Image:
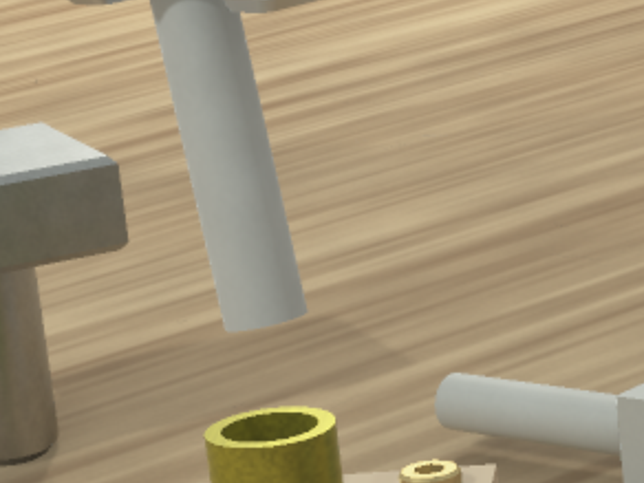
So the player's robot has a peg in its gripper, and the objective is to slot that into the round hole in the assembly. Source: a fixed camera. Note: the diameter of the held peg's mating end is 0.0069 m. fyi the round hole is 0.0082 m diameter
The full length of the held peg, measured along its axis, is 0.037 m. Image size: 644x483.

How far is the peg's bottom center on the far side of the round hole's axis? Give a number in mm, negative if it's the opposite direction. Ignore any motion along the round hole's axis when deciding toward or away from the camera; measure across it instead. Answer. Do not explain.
-1.7
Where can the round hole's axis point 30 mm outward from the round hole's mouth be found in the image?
x=225, y=72
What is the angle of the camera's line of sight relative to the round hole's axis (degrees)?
73°
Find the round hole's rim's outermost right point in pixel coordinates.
x=319, y=420
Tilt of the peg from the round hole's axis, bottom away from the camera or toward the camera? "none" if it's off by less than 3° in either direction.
Toward
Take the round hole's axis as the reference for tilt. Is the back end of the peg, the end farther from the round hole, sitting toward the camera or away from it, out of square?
Away from it
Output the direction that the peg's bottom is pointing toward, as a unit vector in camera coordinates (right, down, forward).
[0.22, 0.97, 0.11]
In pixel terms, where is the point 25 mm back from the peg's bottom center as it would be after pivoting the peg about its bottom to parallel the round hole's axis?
x=228, y=18
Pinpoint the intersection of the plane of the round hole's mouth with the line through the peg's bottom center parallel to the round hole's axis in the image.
x=280, y=431
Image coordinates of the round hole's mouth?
x=269, y=427
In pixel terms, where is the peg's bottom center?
x=266, y=320
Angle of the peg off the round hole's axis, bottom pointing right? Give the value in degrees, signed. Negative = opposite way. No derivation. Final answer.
6
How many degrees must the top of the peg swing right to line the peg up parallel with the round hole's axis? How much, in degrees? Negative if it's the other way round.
6
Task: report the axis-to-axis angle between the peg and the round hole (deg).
9°
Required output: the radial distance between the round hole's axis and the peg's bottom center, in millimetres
1.9 mm
